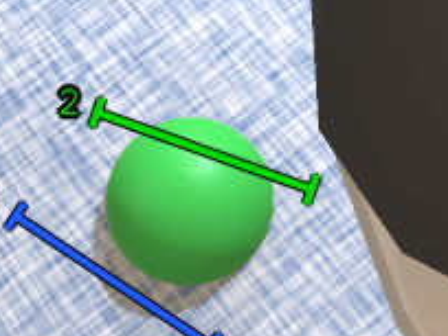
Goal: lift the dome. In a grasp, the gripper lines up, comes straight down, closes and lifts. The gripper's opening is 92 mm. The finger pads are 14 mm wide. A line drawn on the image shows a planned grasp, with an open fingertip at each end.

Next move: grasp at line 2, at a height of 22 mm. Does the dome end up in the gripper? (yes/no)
no
